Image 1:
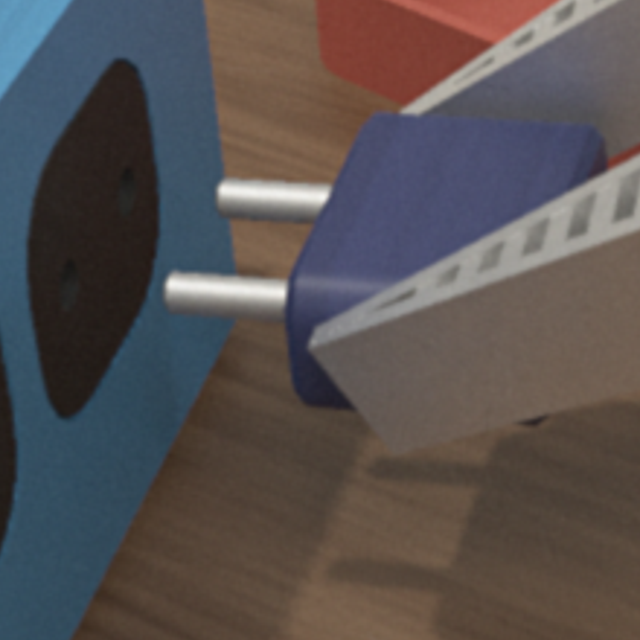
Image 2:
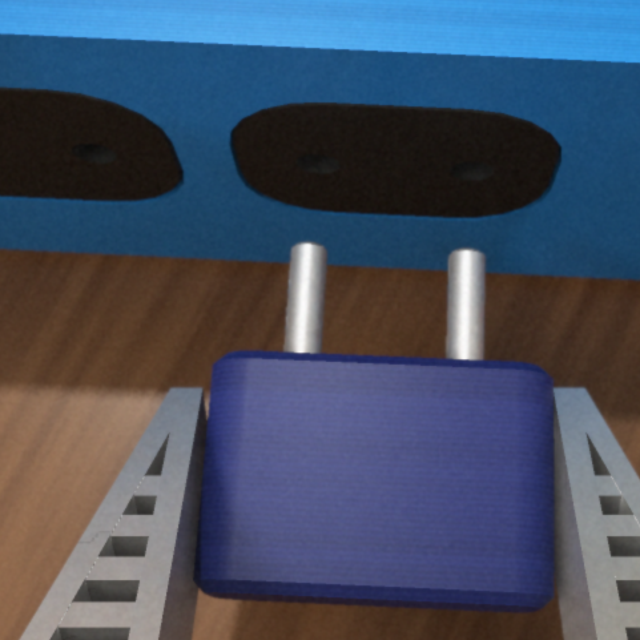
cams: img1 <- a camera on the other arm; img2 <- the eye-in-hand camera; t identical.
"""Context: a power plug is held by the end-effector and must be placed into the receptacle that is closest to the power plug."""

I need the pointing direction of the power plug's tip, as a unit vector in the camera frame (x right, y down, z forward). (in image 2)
[0.04, -0.95, 0.30]
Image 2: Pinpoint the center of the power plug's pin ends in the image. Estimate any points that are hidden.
[388, 250]
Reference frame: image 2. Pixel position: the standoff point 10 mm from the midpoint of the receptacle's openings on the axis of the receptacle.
[390, 243]
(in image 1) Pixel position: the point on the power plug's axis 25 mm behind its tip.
[423, 260]
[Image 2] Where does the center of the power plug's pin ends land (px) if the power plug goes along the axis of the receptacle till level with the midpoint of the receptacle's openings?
[392, 166]
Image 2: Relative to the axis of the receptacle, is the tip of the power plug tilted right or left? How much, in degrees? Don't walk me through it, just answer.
0°
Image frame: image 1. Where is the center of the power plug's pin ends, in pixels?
[194, 244]
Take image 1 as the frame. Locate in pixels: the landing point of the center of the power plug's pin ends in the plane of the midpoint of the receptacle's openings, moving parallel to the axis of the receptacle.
[97, 237]
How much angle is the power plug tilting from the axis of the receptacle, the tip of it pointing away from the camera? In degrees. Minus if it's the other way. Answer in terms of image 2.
0
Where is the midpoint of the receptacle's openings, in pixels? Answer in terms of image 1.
[98, 237]
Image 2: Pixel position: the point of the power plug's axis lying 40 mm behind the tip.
[373, 591]
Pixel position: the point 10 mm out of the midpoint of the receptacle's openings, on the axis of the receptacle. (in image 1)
[187, 244]
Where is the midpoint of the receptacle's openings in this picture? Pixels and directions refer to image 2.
[394, 167]
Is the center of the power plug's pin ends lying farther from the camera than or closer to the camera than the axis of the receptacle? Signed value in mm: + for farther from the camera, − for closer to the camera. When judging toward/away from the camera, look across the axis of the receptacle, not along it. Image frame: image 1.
0
